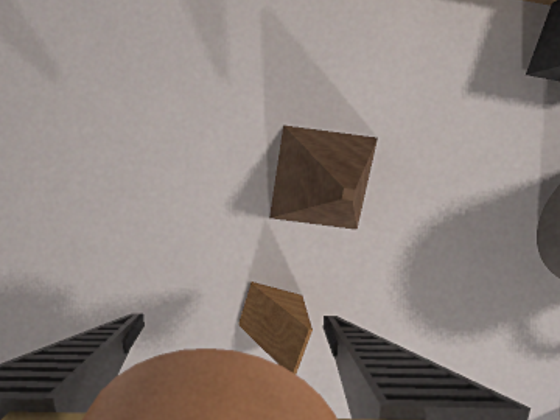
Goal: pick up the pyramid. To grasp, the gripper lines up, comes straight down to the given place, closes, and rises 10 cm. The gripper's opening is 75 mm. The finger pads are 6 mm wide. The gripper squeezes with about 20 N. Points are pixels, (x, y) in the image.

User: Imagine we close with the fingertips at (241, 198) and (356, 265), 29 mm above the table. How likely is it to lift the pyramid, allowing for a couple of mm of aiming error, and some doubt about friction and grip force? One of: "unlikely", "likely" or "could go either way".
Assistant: unlikely
